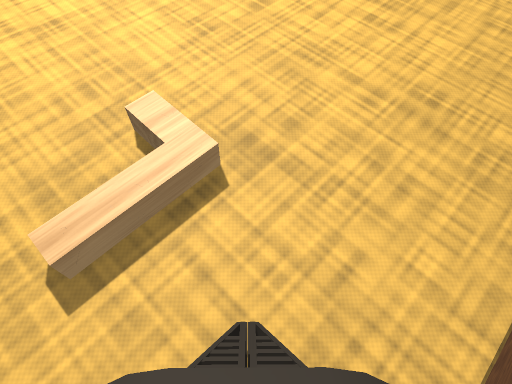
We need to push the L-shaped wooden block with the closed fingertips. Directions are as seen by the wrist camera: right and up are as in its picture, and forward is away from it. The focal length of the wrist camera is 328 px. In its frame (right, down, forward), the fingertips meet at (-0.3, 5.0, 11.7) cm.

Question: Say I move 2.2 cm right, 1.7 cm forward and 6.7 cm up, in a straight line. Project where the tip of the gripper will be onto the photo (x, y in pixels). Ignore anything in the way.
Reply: (302, 150)

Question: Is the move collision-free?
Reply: Yes
